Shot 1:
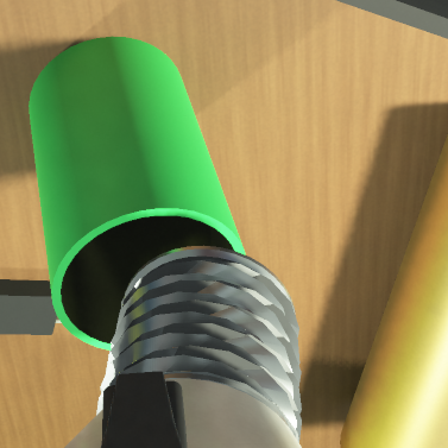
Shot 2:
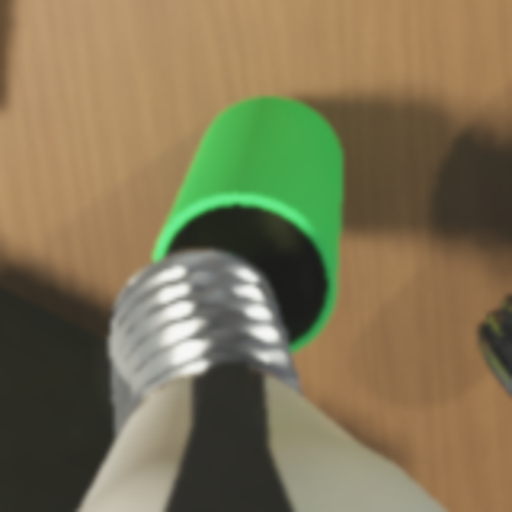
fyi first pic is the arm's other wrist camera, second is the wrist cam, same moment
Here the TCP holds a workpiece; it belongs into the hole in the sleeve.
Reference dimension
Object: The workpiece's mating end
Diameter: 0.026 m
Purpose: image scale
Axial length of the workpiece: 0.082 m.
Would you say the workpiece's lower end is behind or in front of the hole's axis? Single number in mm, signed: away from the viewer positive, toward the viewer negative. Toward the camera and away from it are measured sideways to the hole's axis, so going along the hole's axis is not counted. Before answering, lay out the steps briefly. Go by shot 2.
Shot 2: leading end at (192,314), hole at (243,280)
Shot 1: leading end at (208,313), hole at (150,283)
Let g be the gap along the axis, d the offset away from shot 2's camera, and s the offset to the right in shot 2
s ≈ -6.4 mm
In shot 2 it looks 6.9 mm out along the axis: 0.52 g + 0.85 d + 0.03 s = 6.9
In shot 1 it looks 6.0 mm out along the axis: 0.74 g - 0.61 d - 0.27 s = 6.0
Solving: g = 8.4 mm, d = 3.2 mm
Answer: 3.2
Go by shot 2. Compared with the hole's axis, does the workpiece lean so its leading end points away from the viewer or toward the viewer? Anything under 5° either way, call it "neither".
neither
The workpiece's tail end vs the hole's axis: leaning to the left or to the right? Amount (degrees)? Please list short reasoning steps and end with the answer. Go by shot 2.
Leading end at (192,314)
10 mm back along its center line: (200,360)
If it were straight, that would be at (179,353)
The difference has a component of 22.2 px to the right
At about 6.95 px/mm, that's 22.2 / 6.95 = 3.2 mm
Its tail end leans asin(3.2 / 10) = 19° that way, so its leading end points to the left
Answer: 19° right
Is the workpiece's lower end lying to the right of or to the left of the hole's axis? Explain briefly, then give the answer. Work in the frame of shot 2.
Leading end at (192,314), hole at (243,280)
Gap along the axis ≈ 8.4 mm
Pushed straight in, it lands at (201,285)
Its miss has a component of 39.4 px to the left
Scale that way ≈ 6.18 px/mm
Offset = 39.4 / 6.18 = 6.4 mm
Answer: left
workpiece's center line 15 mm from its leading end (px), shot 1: (201,392)
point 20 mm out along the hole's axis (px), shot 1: (177,395)
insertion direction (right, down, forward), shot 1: [-0.16, -0.49, 0.85]
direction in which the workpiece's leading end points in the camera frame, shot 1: [0.14, -0.38, 0.91]
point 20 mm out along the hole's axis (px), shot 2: (226,355)
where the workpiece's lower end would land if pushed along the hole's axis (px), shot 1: (195,270)
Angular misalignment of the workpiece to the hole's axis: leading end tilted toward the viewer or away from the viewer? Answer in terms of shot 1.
away
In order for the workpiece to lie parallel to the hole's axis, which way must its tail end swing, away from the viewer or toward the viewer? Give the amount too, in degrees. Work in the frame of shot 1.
11° away
